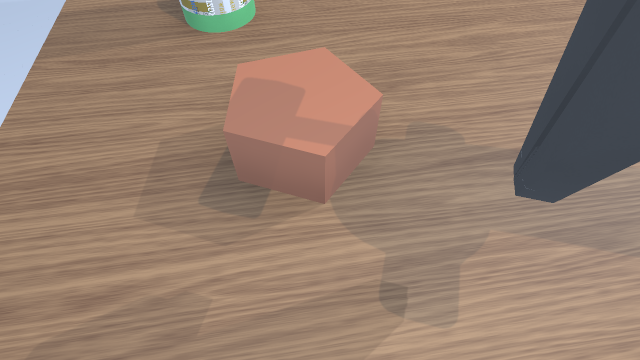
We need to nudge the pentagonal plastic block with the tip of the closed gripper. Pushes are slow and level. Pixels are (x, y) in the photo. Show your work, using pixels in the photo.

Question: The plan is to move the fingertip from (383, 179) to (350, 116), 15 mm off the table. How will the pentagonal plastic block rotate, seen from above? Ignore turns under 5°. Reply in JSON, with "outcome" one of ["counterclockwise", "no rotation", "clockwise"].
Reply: Center of mass: (300, 122)
Looking along the push, its line passes 31 mm right of the center of mass.
Pushing on the right turns it counterclockwise.
Answer: {"outcome": "counterclockwise"}
